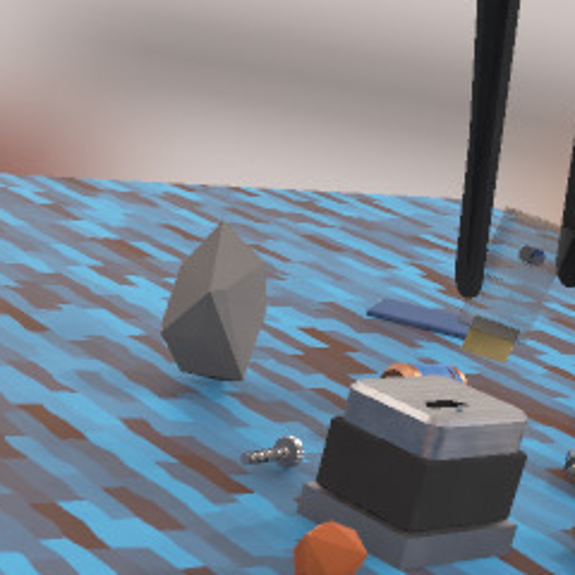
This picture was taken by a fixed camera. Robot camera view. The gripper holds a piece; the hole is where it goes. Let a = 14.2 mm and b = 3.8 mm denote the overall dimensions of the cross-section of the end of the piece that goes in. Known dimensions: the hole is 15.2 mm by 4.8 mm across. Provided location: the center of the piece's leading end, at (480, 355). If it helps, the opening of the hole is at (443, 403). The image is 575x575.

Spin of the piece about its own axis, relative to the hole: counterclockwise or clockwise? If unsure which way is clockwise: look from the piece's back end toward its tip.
clockwise
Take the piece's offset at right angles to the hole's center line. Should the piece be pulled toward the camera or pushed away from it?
pulled
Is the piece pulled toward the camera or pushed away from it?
pushed
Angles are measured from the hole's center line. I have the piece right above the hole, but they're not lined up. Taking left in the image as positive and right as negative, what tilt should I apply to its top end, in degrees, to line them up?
8.1°
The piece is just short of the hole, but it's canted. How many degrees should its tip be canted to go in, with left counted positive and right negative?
-8.1°
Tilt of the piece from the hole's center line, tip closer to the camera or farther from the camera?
closer
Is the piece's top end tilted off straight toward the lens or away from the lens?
Away from the lens, 8.9 degrees.
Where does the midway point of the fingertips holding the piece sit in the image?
(517, 290)
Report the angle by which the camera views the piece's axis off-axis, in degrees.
86.2°
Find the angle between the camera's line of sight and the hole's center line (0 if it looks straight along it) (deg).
75.5°
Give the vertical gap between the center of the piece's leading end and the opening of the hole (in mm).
12.7 mm
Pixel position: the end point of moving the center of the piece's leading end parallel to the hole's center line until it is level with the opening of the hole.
(467, 400)
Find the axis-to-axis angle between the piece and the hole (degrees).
12.0°
